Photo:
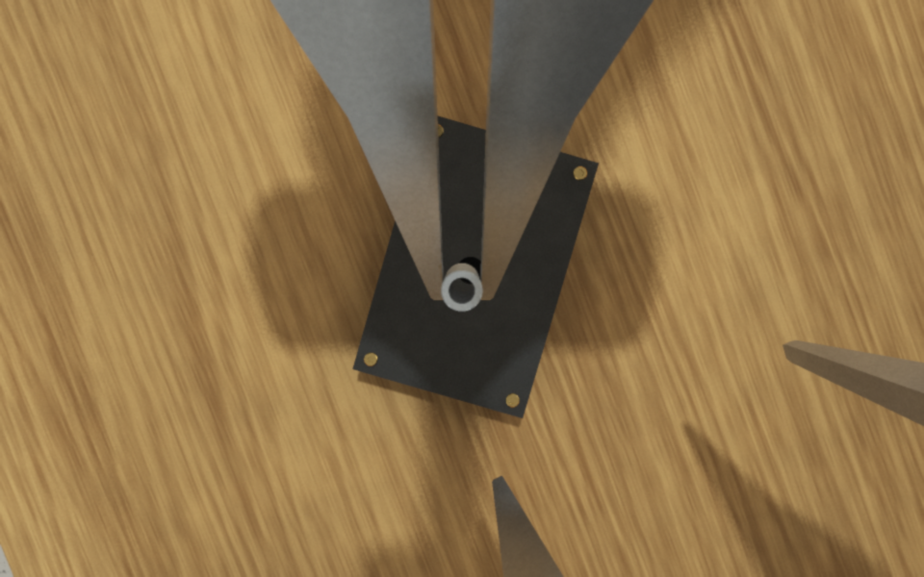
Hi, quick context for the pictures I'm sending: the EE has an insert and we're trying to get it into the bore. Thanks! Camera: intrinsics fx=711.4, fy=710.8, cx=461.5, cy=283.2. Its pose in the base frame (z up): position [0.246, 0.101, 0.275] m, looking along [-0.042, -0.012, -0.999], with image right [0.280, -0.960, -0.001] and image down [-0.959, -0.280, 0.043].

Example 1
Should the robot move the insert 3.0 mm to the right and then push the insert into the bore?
Yes. It's already straight, so go ahead.
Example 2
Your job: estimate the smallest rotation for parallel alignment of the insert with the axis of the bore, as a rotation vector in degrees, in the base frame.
[0, 2, 0]
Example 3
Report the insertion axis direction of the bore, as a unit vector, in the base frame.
[0.00, 0.00, -1.00]
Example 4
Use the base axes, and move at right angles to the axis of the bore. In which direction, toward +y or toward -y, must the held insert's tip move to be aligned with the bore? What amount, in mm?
-y, 2.8 mm
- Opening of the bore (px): (470, 270)
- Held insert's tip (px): (462, 280)
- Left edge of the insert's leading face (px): (445, 280)
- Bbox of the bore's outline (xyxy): [456, 256, 484, 284]
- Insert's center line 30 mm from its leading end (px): (461, 290)
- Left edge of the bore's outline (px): (456, 270)
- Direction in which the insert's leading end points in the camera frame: [0.00, -0.07, 1.00]
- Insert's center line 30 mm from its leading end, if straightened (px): (462, 286)
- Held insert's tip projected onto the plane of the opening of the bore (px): (462, 271)
